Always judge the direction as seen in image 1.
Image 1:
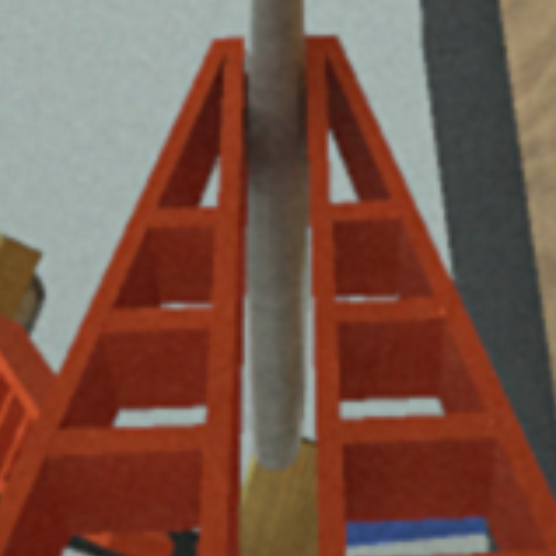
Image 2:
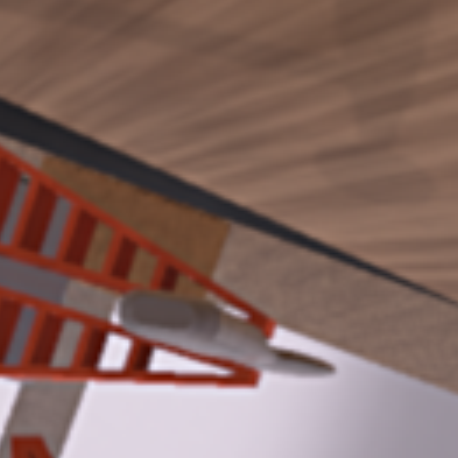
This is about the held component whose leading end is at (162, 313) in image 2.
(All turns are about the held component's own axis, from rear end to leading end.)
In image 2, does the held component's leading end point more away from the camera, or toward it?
Toward

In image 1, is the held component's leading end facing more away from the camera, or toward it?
Away

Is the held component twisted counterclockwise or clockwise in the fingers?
Clockwise
